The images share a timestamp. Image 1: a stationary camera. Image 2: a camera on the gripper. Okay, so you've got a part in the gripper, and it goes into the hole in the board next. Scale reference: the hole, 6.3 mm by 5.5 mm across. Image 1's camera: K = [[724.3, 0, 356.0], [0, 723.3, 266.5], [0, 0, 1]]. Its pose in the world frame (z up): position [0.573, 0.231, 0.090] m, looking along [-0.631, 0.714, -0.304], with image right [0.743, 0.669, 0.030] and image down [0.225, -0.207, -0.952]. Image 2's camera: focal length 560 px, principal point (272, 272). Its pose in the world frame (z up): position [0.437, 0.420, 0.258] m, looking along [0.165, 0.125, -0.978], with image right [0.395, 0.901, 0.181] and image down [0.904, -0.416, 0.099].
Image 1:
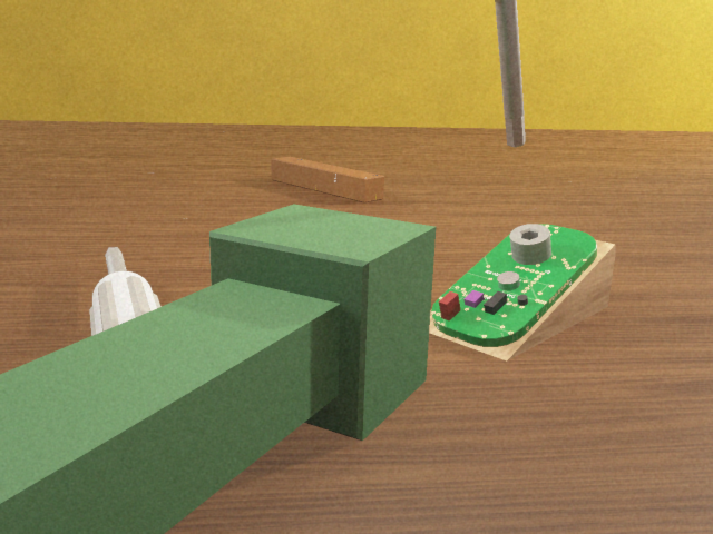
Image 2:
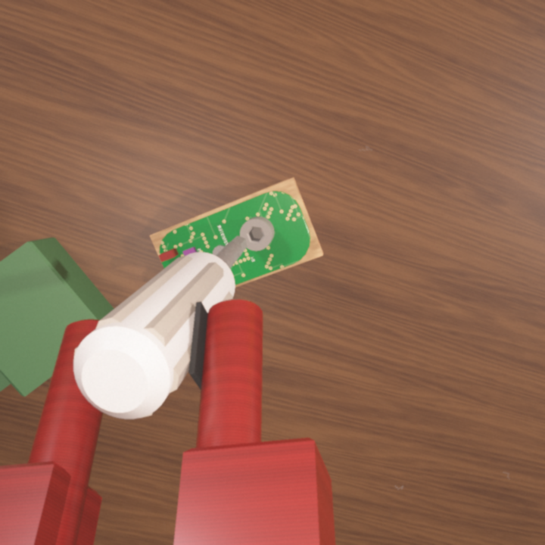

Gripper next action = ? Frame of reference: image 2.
Tilt the part's tail end 2.6° up in the image, pivoting on its tip. Roll it 11.8° counterclockwise, as seen from its tail end. Shift the part 2 mm down in the image. Then push it straight in.
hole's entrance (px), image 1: (529, 234)
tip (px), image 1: (516, 143)
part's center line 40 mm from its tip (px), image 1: (507, 18)
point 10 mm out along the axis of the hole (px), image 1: (527, 208)
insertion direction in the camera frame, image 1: [0.21, 0.83, 0.52]
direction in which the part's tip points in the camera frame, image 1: [0.19, 0.81, 0.56]
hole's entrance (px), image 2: (255, 235)
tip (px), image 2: (239, 243)
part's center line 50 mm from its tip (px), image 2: (202, 283)
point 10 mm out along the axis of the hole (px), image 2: (251, 239)
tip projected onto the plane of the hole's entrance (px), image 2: (255, 229)
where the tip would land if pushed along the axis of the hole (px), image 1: (525, 231)
